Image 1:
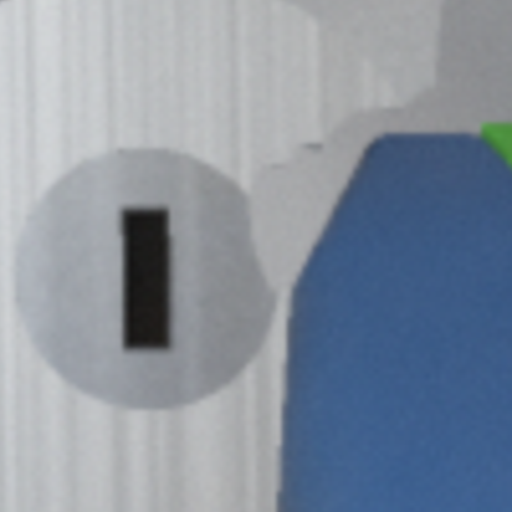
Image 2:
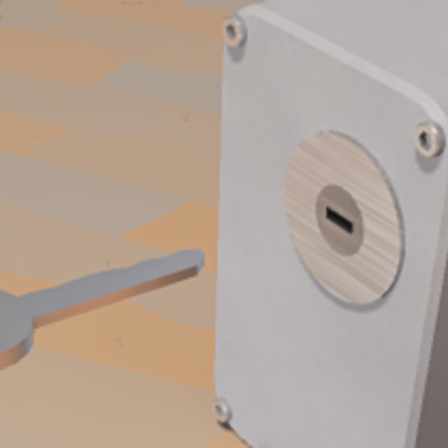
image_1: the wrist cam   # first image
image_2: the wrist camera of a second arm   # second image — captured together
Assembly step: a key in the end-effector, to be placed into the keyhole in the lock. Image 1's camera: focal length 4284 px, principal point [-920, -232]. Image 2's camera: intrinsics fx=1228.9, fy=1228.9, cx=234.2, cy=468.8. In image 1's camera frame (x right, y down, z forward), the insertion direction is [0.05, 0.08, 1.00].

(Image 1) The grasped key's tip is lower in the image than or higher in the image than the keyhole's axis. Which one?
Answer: Higher
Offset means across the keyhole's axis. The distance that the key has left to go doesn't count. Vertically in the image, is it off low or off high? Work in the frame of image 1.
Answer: High
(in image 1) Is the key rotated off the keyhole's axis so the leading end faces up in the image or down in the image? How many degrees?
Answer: 4° down
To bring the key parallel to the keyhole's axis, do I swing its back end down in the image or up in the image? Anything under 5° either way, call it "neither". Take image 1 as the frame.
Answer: neither
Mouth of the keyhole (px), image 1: [146, 278]
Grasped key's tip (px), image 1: [273, 211]
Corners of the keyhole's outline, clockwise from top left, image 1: [120, 206], [169, 206], [172, 351], [123, 351]
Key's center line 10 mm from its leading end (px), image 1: [330, 201]
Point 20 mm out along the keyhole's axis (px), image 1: [237, 298]
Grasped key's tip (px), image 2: [201, 256]
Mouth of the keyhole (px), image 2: [339, 220]
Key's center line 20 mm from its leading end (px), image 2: [94, 290]
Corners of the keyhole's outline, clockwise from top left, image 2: [327, 206], [353, 223], [352, 235], [325, 217]
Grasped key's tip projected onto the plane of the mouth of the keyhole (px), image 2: [324, 210]
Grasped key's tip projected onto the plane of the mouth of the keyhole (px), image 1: [148, 196]
